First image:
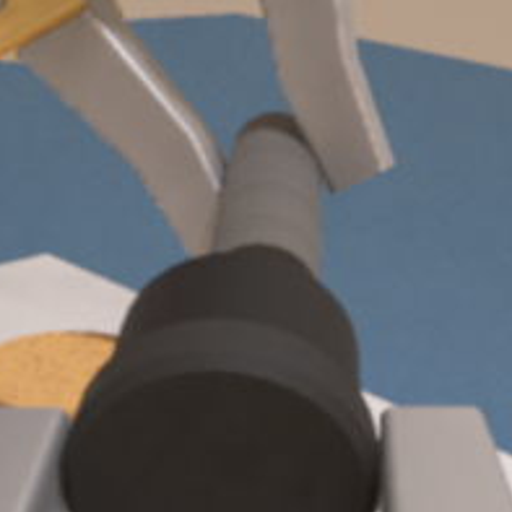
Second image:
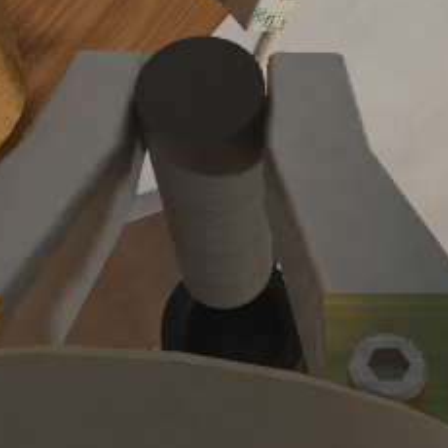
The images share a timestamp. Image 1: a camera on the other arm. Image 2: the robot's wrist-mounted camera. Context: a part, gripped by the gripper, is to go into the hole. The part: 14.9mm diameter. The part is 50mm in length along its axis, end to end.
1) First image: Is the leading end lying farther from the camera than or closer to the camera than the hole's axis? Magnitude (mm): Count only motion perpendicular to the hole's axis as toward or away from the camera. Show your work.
The first image: leading end at (260, 297), hole at (238, 361)
The second image: leading end at (226, 263), hole at (234, 325)
Let g be the gap along the axis, d the offset away from the first image's camera, and s the offset to the right in the first image
s ≈ 1.5 mm
In the first image it looks 8.3 mm out along the axis: 0.52 g - 0.86 d + 0.01 s = 8.3
In the second image it looks 9.7 mm out along the axis: 0.33 g + 0.85 d + 0.41 s = 9.7
Solving: g = 20.5 mm, d = 2.7 mm
=> 2.7 mm farther

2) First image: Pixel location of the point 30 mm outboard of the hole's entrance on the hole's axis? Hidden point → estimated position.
(255, 244)

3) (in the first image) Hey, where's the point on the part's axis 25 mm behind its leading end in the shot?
(269, 218)

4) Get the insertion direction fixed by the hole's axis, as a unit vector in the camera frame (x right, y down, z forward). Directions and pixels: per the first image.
[0.00, 0.54, -0.84]

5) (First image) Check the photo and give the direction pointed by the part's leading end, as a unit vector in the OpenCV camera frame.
[0.00, 0.53, -0.85]

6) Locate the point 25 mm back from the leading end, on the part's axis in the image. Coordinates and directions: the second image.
(215, 190)

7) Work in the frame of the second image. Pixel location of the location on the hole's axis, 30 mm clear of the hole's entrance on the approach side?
(224, 258)

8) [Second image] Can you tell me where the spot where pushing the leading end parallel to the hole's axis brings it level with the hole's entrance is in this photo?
(232, 308)

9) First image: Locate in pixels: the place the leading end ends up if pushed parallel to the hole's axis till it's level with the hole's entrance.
(249, 384)
